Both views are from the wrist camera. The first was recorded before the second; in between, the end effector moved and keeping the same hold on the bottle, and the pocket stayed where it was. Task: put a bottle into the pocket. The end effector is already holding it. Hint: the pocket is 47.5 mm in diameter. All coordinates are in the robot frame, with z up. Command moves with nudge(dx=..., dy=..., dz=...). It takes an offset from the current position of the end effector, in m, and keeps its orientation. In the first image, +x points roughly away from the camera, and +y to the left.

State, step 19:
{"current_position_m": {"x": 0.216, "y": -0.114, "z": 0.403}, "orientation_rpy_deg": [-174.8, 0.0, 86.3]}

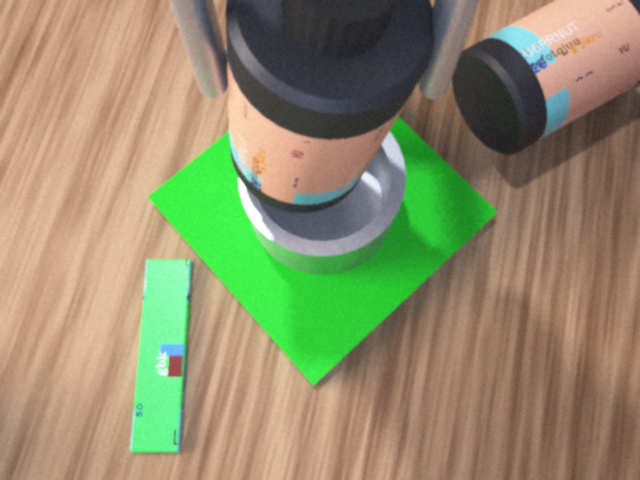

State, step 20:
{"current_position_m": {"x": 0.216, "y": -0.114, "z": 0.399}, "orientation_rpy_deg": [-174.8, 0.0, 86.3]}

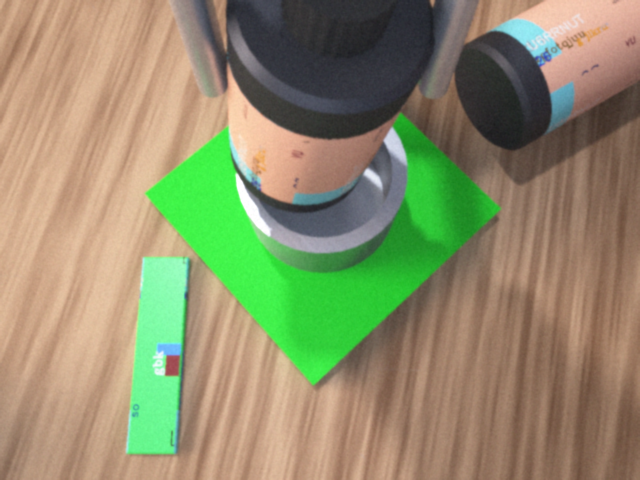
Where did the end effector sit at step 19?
{"x": 0.216, "y": -0.114, "z": 0.403}
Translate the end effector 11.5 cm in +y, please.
nudge(dx=0.000, dy=0.115, dz=0.000)
